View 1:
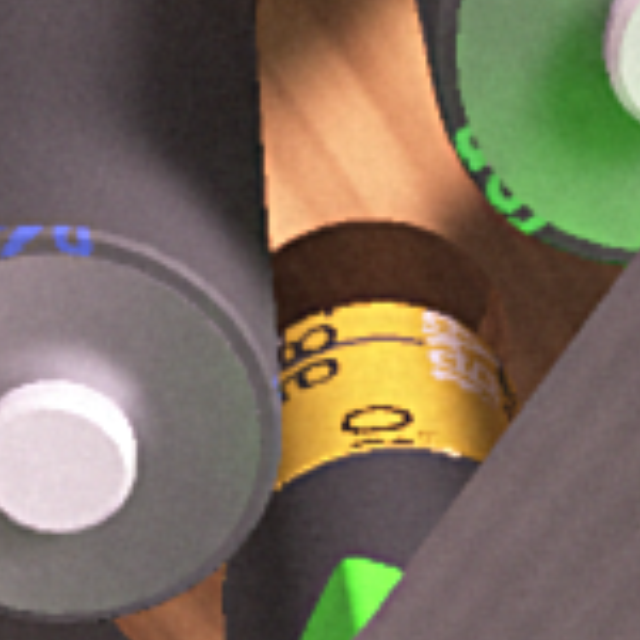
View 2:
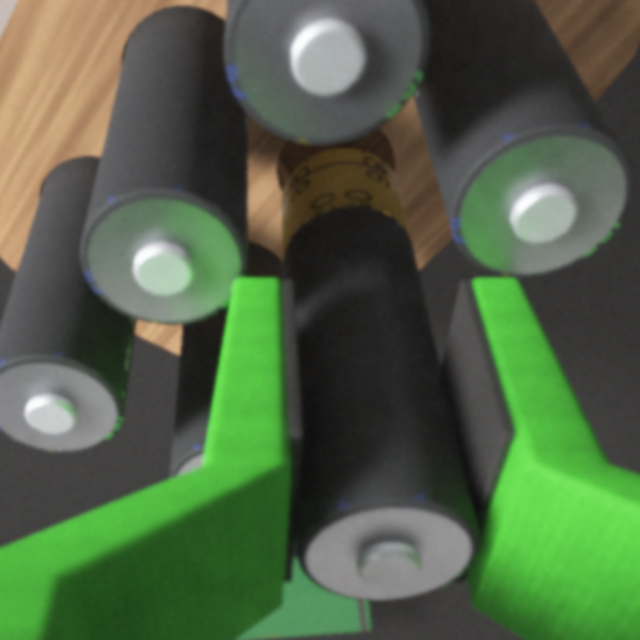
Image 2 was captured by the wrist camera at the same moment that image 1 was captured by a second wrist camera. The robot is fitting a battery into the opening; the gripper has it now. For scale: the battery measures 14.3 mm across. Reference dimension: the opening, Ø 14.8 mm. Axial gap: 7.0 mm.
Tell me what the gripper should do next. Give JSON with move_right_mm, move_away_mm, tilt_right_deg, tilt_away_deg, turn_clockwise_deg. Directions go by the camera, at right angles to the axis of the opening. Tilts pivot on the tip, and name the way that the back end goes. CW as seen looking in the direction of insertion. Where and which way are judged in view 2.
{"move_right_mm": 0.0, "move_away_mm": 0.0, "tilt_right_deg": 0, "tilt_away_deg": 0, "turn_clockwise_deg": 0}
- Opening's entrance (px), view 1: [359, 361]
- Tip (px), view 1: [368, 438]
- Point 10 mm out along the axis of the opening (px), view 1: [373, 474]
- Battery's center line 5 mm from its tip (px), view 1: [376, 498]
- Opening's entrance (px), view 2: [335, 169]
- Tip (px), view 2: [340, 200]
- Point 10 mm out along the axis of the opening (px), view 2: [341, 215]
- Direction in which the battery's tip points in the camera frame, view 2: [0.00, -0.73, 0.69]
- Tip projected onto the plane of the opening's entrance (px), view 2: [335, 169]
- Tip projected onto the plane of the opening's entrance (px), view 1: [359, 362]
